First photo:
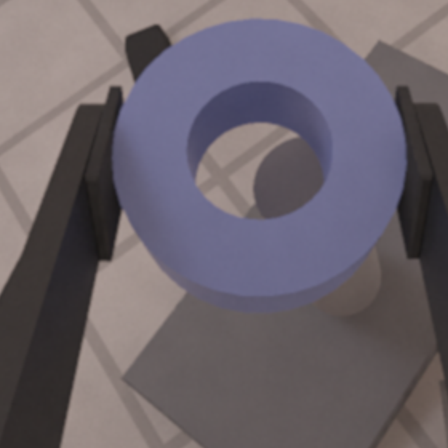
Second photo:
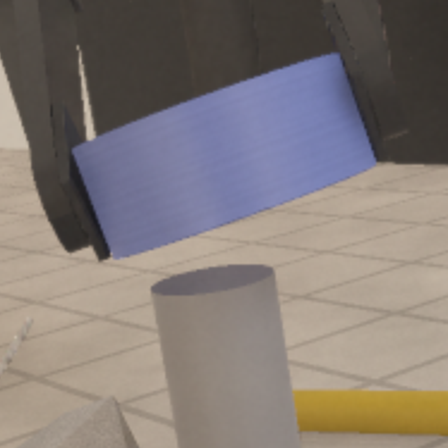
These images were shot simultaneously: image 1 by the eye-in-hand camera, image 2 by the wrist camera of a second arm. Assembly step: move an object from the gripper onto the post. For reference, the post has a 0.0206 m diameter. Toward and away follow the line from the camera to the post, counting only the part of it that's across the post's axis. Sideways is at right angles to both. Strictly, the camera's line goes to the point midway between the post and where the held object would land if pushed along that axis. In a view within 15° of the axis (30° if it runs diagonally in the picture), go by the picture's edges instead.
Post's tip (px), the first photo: [305, 183]
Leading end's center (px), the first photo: [260, 183]
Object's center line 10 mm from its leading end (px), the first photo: [260, 165]
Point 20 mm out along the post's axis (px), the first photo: [287, 137]
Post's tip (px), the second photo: [212, 279]
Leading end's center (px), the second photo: [245, 212]
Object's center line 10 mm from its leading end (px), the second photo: [224, 154]
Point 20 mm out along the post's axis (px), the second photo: [192, 158]
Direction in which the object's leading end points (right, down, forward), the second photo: [0.34, 0.93, 0.16]
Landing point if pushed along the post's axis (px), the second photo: [253, 269]
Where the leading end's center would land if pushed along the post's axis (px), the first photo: [270, 202]

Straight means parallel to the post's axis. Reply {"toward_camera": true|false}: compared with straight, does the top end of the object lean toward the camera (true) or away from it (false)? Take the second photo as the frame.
{"toward_camera": false}

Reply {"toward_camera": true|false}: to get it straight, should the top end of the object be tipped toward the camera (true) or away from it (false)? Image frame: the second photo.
{"toward_camera": true}

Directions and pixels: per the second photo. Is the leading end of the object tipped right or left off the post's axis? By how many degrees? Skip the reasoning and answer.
Right, 11.1 degrees

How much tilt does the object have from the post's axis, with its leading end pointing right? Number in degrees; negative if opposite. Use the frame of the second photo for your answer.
11.1

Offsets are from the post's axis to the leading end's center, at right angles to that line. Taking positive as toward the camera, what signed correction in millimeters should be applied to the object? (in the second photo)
+3.0 mm

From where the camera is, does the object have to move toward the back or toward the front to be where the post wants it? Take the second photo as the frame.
front
